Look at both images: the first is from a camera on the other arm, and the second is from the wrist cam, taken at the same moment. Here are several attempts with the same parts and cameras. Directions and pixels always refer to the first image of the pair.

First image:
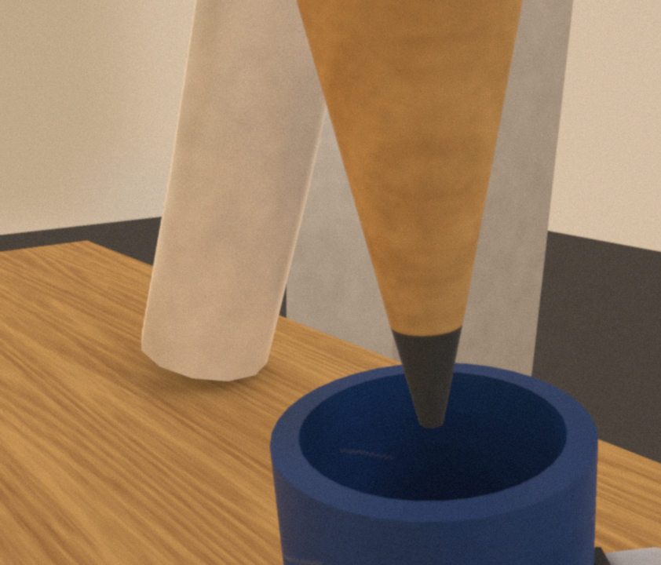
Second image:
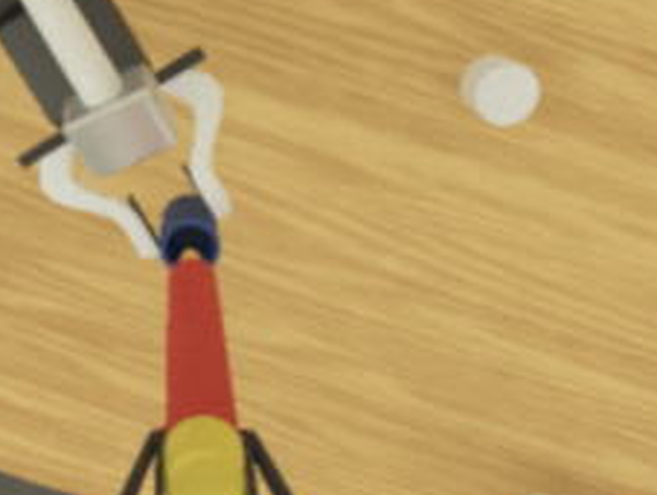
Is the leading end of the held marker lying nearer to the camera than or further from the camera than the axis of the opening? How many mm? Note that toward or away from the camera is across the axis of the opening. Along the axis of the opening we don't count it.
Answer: 0 mm
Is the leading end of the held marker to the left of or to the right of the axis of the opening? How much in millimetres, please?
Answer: 0 mm
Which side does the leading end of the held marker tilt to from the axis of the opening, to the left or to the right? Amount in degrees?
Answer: 0.5° right

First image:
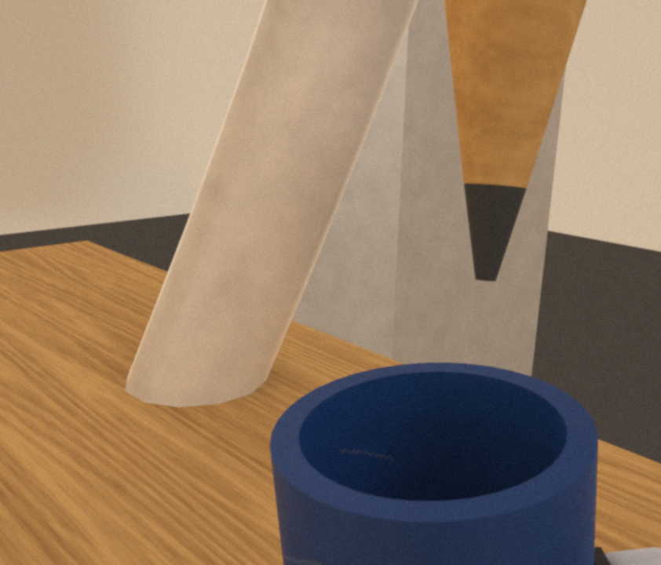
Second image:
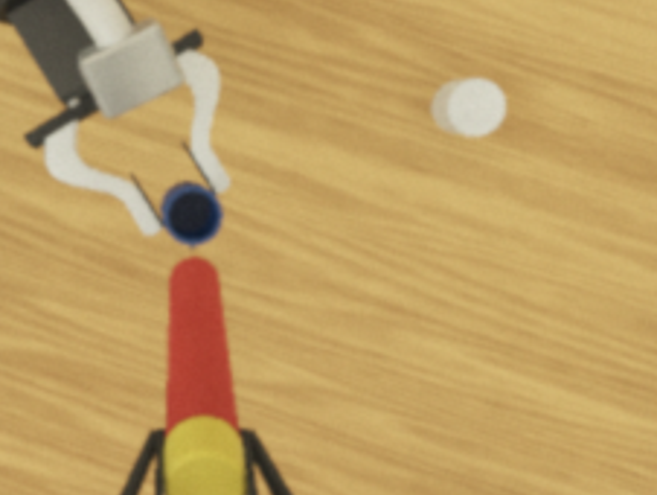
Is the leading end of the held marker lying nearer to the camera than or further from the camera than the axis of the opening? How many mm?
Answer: 11 mm further
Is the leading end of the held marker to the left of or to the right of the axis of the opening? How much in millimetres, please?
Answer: 5 mm right
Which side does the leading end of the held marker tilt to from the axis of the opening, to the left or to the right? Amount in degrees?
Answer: 7.0° left

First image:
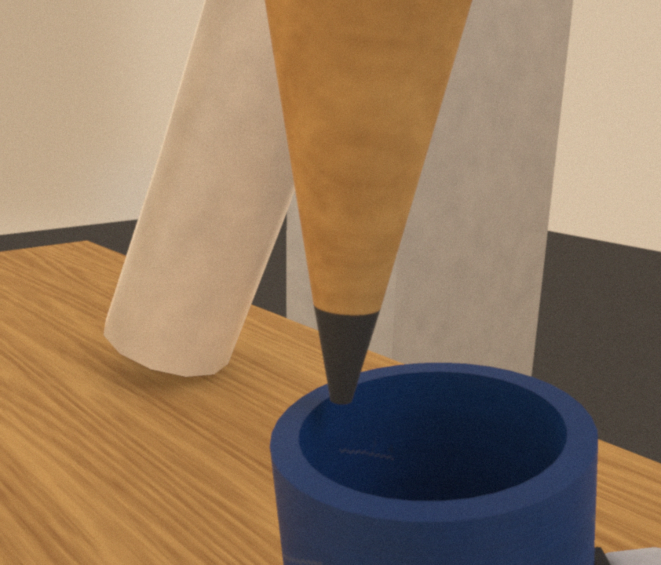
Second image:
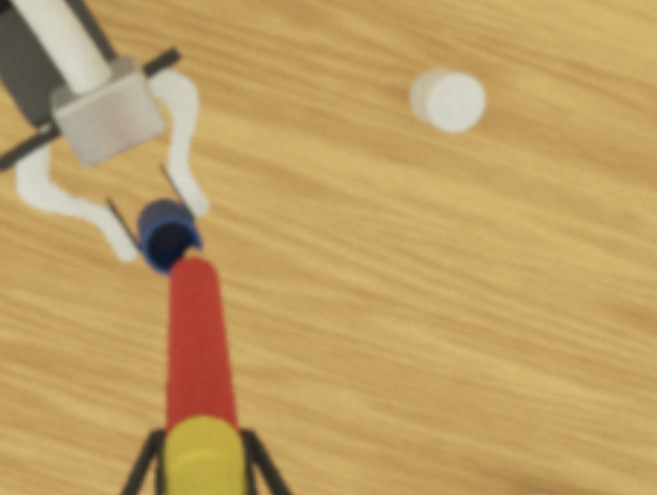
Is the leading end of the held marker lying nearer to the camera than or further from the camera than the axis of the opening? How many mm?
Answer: 4 mm further
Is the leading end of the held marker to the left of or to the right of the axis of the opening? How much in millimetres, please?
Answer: 7 mm left
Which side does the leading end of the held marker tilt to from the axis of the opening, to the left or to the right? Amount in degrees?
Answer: 7.6° left
